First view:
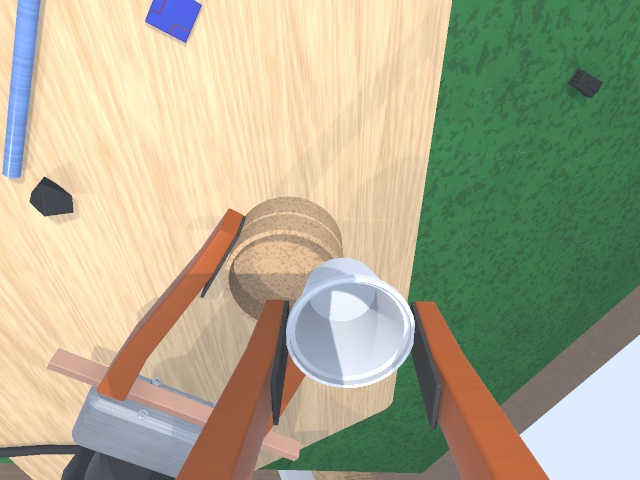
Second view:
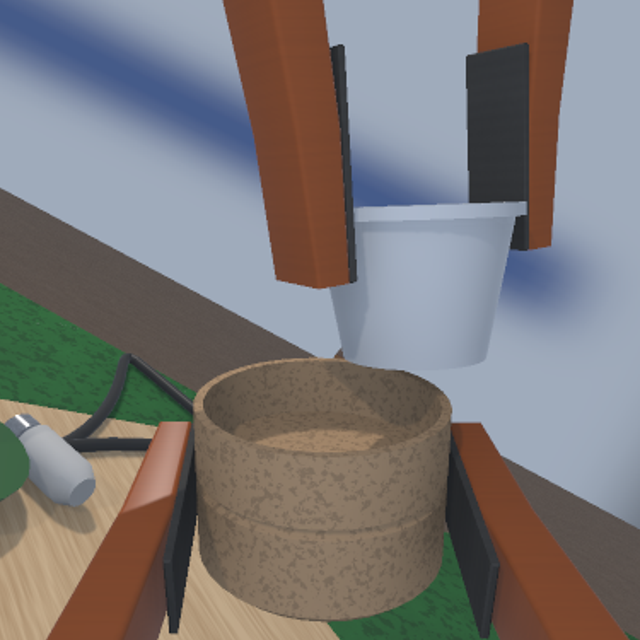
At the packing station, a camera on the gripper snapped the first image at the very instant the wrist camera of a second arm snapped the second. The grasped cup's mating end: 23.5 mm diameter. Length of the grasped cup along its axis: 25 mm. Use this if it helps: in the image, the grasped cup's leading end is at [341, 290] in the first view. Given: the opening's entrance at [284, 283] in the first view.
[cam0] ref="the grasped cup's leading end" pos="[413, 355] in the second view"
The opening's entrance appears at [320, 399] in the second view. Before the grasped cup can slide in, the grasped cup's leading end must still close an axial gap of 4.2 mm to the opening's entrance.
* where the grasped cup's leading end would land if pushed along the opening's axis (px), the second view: [412, 378]

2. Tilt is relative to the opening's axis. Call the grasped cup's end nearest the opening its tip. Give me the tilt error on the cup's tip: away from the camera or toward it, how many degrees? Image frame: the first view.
Away from the camera, 7.4°

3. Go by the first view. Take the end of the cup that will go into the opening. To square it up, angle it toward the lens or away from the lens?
Toward the lens
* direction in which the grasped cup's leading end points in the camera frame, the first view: [-0.02, -0.37, 0.93]
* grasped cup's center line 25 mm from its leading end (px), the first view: [350, 335]
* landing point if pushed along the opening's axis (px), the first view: [340, 283]
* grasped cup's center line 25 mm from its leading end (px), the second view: [413, 205]

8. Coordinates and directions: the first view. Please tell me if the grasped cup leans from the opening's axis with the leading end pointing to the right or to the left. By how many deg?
left, 2.4 degrees

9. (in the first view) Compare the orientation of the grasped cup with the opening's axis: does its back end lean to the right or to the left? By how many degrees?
right, 2.4 degrees

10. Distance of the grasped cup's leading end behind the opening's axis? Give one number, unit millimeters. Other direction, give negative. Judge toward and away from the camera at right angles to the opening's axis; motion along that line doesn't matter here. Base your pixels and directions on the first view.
-0.3

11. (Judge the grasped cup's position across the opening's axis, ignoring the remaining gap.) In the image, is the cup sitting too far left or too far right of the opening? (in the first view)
Right

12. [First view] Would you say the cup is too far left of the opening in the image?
No
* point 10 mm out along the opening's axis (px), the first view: [282, 302]
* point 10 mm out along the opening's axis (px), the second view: [321, 339]
